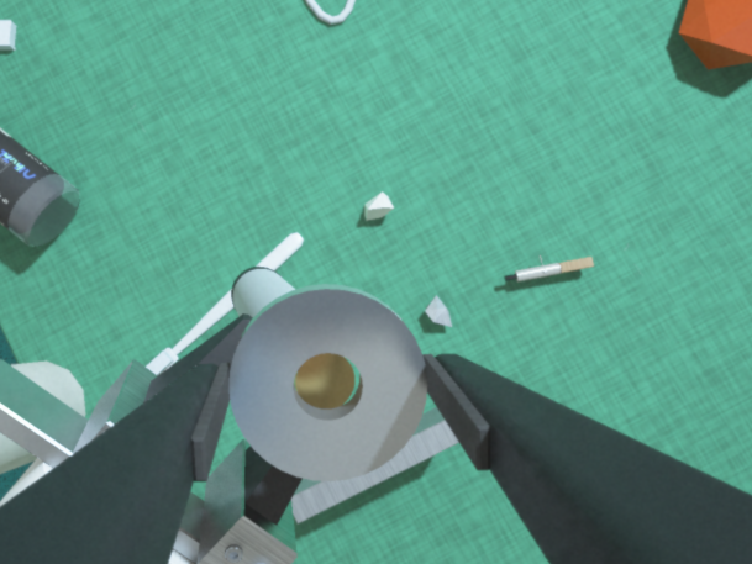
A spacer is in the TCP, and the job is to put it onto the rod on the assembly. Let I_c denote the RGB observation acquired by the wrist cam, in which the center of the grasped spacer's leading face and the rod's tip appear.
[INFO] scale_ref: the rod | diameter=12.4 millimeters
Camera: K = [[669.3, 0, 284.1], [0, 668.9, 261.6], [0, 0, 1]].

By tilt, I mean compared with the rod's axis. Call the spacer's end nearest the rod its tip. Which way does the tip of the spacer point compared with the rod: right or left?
Right
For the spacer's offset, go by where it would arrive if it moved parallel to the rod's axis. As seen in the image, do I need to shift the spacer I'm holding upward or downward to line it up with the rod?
downward
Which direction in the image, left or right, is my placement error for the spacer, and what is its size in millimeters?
Left, 1.3 mm
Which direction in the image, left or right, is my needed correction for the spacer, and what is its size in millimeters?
Right, 1.3 mm
